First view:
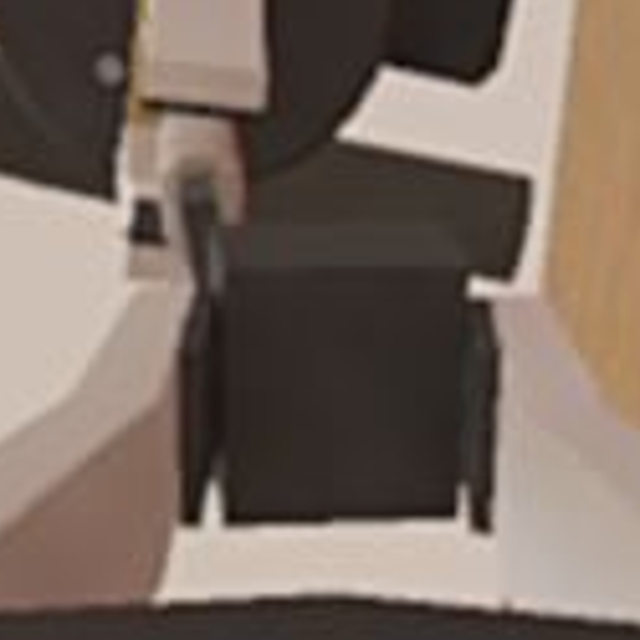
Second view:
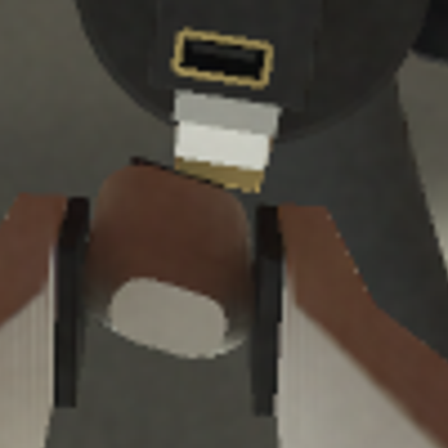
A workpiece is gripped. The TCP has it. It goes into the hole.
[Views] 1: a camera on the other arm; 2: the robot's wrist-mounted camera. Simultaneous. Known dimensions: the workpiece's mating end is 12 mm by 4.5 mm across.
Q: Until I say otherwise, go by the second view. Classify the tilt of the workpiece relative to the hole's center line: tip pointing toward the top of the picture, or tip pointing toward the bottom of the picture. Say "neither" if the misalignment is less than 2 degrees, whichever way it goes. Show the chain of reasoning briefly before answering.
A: Tip at (173, 187)
30 mm back along its center line: (170, 268)
If it were straight, that would be at (150, 281)
The difference has a component of 12.6 px toward the top of the picture
At about 9.1 px/mm, that's 12.6 / 9.1 = 1.4 mm
Its tail end leans asin(1.4 / 30) = 3° that way, so its tip points toward the bottom of the picture
Answer: down
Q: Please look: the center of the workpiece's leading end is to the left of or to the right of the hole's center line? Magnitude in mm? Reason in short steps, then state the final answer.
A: Tip at (173, 187), hole at (222, 58)
Gap along the axis ≈ 51.2 mm
Pushed straight in, it lands at (200, 77)
Its miss has a component of 22.5 px to the left
Scale that way ≈ 6.71 px/mm
Offset = 22.5 / 6.71 = 3.4 mm
Answer: left, 3.4 mm
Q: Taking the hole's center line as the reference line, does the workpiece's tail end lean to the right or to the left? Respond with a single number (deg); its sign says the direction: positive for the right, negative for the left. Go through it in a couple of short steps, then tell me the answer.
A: Tip at (173, 187)
30 mm back along its center line: (170, 268)
If it were straight, that would be at (150, 281)
The difference has a component of 19.7 px to the right
At about 9.77 px/mm, that's 19.7 / 9.77 = 2.0 mm
Its tail end leans asin(2.0 / 30) = 4° that way, so its tip points to the left
Answer: 4
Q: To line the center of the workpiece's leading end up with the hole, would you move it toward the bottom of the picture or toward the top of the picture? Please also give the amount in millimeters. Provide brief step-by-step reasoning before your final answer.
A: Tip at (173, 187), hole at (222, 58)
Gap along the axis ≈ 51.2 mm
Pushed straight in, it lands at (200, 77)
Its miss has a component of 19.1 px toward the bottom of the picture
Scale that way ≈ 6.55 px/mm
Offset = 19.1 / 6.55 = 2.9 mm
Answer: up, 2.9 mm
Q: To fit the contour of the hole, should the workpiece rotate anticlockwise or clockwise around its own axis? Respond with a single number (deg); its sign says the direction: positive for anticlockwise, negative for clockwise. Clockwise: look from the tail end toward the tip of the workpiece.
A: 10
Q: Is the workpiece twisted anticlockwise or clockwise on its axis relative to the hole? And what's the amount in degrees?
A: clockwise, 10 degrees
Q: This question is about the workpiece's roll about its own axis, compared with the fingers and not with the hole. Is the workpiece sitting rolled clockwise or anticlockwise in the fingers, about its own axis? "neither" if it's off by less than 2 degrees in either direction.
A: clockwise
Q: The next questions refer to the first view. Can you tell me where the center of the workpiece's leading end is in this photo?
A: (204, 246)
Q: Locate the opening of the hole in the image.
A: (273, 356)
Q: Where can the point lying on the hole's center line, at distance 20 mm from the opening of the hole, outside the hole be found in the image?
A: (255, 296)
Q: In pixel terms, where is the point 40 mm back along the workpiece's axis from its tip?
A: (202, 156)
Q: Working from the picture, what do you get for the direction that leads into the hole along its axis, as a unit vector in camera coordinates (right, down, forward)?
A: [0.15, 0.31, -0.94]
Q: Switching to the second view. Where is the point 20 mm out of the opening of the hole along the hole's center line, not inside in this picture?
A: (215, 94)
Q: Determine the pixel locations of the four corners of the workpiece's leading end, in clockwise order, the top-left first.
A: (131, 154), (227, 185), (215, 219), (120, 189)
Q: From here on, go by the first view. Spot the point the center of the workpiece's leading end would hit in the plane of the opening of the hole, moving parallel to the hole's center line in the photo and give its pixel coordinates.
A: (238, 385)
